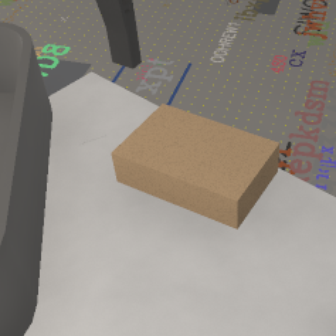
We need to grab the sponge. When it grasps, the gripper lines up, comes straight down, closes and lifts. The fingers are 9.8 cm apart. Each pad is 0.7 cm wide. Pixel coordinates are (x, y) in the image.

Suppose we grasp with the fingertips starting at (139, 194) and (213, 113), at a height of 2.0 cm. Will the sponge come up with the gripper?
No
